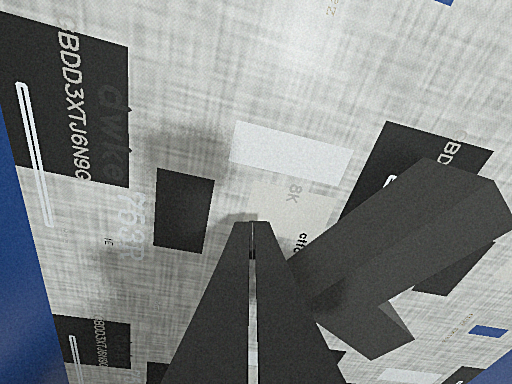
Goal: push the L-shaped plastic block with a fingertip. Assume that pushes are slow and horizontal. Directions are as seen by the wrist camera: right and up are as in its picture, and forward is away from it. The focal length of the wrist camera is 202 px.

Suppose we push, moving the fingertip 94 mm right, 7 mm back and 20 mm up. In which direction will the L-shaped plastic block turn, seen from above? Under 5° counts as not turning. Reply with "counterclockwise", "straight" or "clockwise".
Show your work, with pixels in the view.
The push goes from (252, 225) to (462, 181).
In the view, it goes mostly right.
The center of mass is at (370, 267).
The push's line passes above the center of mass.
Pushing right, above the center of mass, turns it clockwise.
Answer: clockwise

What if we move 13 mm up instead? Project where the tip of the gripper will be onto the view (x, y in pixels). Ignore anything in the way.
(252, 198)

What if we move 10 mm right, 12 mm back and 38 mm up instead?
(274, 139)
